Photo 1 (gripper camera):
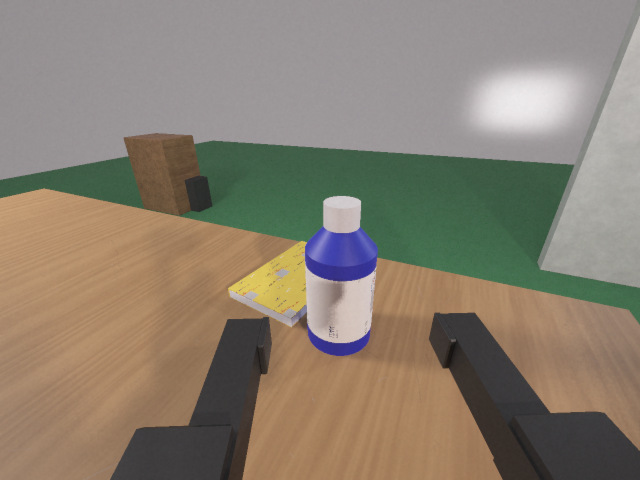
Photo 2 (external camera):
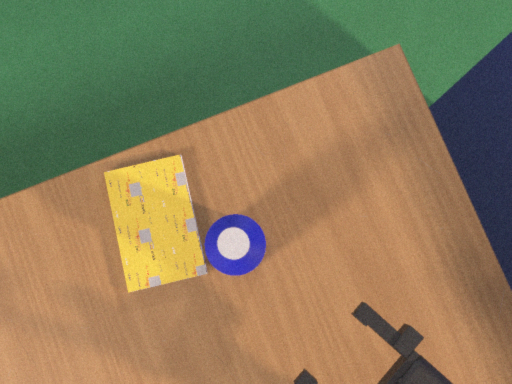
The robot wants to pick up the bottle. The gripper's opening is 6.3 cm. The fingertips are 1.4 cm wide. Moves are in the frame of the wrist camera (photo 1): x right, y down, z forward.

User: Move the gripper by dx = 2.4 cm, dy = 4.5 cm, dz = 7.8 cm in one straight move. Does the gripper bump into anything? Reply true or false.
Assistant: false

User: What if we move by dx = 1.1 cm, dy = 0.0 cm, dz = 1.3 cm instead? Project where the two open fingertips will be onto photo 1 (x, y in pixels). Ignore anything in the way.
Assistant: (302, 321) and (445, 317)

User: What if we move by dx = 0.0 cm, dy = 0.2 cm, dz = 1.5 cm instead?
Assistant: (276, 324) and (418, 320)

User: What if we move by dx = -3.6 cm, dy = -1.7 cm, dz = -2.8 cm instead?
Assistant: (132, 303) and (346, 297)
